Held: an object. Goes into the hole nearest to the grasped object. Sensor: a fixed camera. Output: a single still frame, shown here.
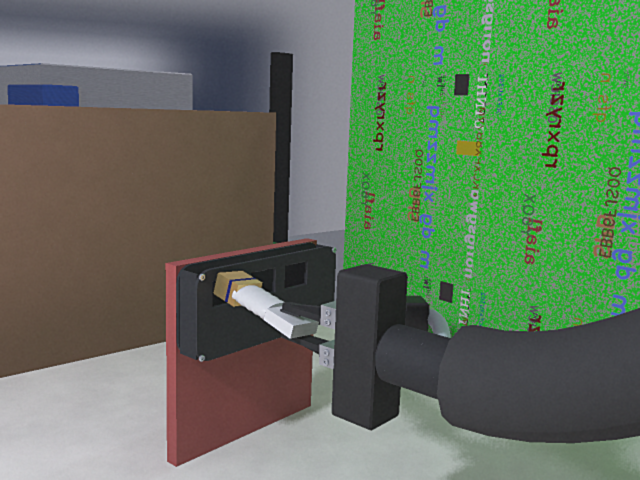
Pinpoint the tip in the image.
(227, 281)
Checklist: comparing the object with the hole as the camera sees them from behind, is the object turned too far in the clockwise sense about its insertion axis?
Yes
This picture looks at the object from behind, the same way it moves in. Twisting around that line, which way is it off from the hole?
Clockwise.
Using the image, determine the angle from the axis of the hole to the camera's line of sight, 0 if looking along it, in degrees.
44°
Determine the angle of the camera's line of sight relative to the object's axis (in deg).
47°
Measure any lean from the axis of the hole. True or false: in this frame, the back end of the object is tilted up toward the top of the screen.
False
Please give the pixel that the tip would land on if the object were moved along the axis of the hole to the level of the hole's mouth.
(221, 279)
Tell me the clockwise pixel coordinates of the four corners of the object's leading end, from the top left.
(218, 272), (240, 271), (236, 290), (213, 292)
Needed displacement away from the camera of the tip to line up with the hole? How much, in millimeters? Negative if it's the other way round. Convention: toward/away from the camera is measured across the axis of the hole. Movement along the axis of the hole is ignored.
11.1
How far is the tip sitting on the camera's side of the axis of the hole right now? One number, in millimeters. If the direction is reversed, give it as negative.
11.1
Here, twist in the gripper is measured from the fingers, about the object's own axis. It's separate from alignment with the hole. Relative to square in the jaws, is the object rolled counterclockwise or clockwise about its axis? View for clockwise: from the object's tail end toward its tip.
Clockwise
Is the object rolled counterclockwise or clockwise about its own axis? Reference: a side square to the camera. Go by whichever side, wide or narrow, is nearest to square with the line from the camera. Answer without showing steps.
Counterclockwise
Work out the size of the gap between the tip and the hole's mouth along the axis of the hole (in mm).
8.7 mm
